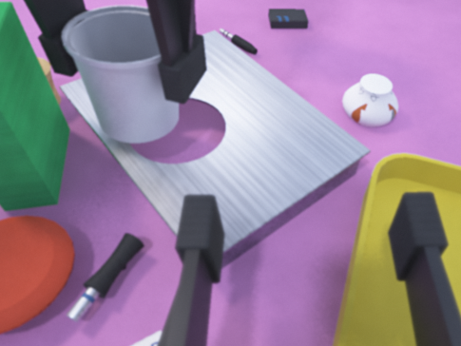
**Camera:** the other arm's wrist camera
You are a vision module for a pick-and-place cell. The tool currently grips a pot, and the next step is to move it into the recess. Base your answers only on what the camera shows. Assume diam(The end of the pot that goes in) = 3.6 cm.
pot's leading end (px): (139, 116)
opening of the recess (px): (178, 127)
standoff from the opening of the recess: 4.3 mm
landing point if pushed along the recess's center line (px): (141, 122)
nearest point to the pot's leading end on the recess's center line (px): (176, 121)
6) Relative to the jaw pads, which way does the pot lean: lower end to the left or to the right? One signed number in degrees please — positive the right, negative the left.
-2
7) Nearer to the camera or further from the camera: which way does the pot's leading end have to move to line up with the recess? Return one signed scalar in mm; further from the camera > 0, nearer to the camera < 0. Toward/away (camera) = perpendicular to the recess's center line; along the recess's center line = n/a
-7.8
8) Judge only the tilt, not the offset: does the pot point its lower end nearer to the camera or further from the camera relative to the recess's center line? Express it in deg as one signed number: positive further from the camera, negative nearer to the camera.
0
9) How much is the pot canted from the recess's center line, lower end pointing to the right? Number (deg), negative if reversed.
-3
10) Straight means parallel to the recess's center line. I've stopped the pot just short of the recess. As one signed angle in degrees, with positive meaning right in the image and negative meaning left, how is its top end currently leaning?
3°
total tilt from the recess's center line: 3°
